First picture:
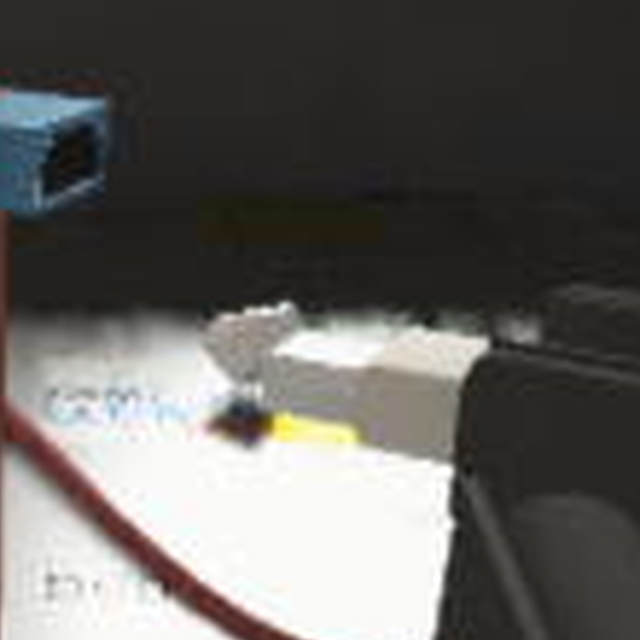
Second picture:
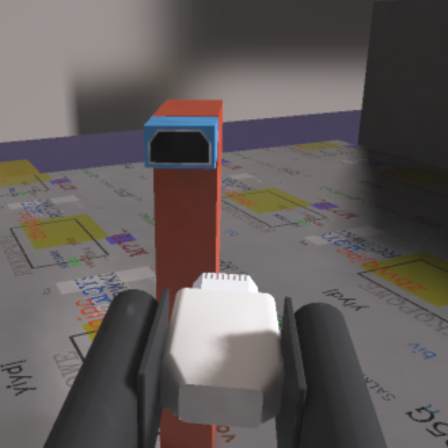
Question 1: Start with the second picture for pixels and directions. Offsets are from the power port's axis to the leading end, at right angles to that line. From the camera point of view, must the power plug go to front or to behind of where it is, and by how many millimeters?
To front, 26.2 mm

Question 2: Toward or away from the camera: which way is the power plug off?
Away from the camera

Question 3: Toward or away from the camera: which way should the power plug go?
Toward the camera

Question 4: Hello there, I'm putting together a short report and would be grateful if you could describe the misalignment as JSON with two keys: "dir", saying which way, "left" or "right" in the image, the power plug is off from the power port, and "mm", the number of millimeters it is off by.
{"dir": "right", "mm": 19.6}

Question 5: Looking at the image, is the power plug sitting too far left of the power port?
No

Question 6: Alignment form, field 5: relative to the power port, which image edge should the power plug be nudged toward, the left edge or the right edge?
Left edge
